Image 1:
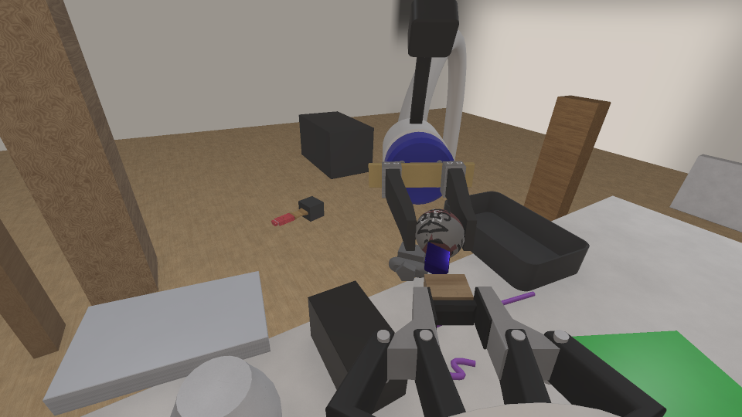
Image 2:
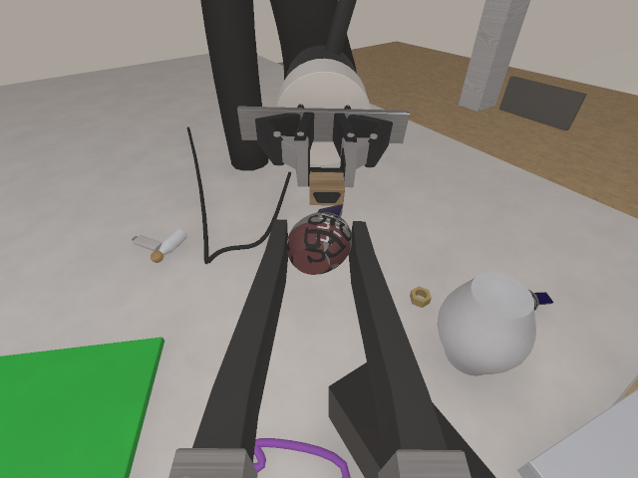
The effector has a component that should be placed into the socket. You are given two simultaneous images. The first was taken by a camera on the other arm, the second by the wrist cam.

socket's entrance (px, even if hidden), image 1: (443, 283)
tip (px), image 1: (434, 270)
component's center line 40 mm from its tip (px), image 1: (440, 224)
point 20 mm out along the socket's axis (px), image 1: (436, 260)
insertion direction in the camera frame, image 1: [-0.02, 0.43, -0.90]
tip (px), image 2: (332, 211)
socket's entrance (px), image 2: (326, 197)
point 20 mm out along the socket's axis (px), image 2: (327, 221)
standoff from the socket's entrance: 11 mm
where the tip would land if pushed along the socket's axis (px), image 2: (331, 198)
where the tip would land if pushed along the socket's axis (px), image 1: (437, 284)
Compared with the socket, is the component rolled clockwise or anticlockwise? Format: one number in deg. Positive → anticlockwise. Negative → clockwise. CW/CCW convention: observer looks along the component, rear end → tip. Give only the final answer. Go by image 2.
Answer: 23
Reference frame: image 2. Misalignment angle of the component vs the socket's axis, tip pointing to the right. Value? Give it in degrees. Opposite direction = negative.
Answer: 13
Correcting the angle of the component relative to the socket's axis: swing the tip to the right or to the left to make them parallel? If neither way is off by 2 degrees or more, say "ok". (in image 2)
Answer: left
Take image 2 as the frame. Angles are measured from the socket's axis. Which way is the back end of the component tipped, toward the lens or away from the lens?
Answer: Toward the lens
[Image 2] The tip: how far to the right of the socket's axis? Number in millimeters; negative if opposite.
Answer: 3
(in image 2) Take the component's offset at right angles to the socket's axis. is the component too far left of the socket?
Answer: no
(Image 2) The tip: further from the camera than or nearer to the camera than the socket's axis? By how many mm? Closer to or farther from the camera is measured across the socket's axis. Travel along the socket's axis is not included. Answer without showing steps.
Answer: further, 1 mm
